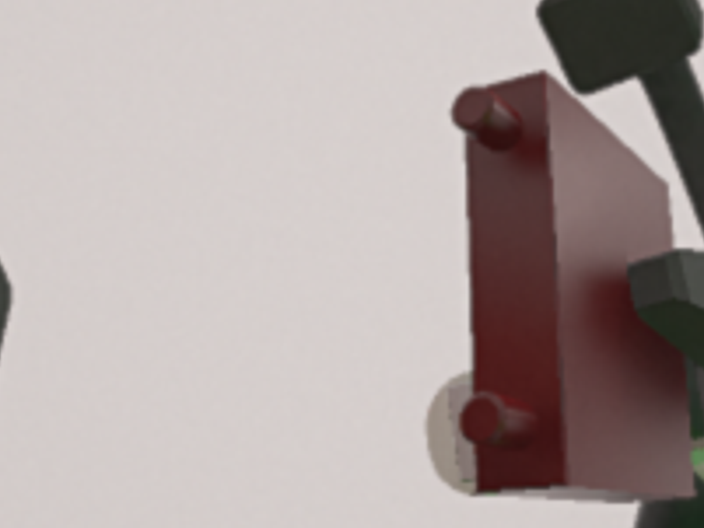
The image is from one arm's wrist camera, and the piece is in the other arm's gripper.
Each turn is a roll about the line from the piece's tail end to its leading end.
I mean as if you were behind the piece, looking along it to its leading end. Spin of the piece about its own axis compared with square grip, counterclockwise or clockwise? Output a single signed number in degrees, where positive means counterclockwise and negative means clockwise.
6.9

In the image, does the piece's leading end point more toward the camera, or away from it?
Toward
